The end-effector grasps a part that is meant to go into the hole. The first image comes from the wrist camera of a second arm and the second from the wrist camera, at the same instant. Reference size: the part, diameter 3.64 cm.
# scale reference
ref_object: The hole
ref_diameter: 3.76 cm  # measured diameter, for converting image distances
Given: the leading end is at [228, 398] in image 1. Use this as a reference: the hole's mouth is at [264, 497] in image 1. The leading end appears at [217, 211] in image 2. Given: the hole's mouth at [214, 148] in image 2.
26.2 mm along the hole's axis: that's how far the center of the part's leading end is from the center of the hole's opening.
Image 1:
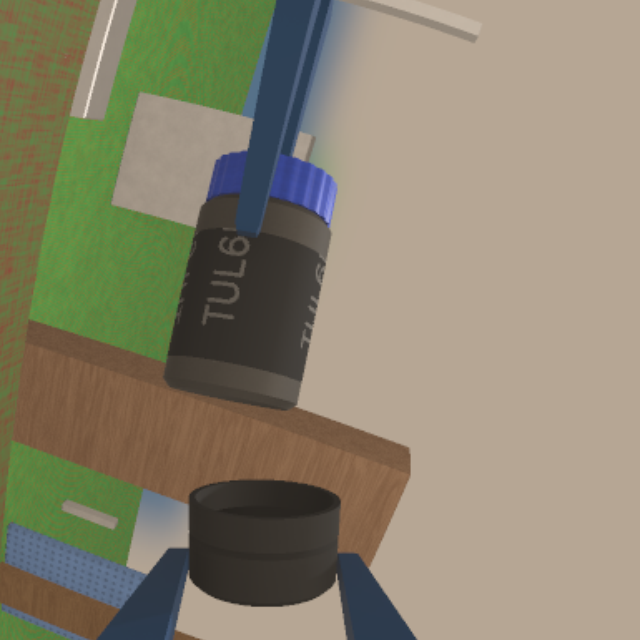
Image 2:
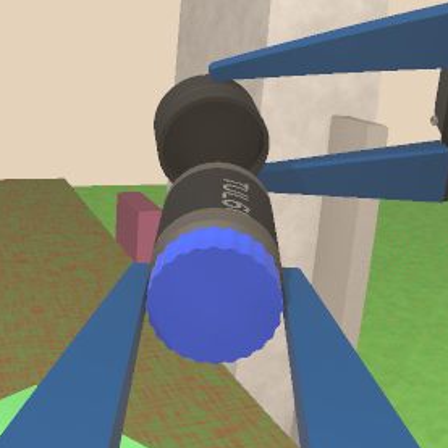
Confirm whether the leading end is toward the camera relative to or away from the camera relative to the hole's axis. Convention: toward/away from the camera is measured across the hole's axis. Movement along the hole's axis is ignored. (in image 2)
Away
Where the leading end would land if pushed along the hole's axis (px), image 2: [207, 174]

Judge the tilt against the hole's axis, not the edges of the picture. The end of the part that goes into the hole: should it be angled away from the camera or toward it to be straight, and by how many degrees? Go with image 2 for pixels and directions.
Toward the camera, 12°

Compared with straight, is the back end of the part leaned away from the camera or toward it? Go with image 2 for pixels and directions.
Toward the camera
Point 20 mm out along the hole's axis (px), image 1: [267, 423]
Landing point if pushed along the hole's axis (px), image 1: [226, 493]
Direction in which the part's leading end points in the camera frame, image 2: [-0.01, -0.36, 0.93]
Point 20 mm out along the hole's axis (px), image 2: [223, 175]
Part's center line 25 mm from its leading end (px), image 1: [247, 307]

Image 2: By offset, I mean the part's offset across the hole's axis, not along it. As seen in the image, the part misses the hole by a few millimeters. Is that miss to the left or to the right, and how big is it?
To the left, 5.3 mm

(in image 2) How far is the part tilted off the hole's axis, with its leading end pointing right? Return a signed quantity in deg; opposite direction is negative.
7

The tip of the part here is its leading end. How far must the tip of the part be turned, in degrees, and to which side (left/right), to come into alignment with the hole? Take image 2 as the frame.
7 degrees, left
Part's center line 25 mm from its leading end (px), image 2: [216, 243]

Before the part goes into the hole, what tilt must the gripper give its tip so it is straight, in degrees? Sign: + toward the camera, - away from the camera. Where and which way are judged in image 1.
-9°

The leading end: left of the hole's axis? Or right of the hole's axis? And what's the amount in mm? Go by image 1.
10.4 mm left

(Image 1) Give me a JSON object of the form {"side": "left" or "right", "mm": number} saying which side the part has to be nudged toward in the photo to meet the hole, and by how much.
{"side": "right", "mm": 10.4}
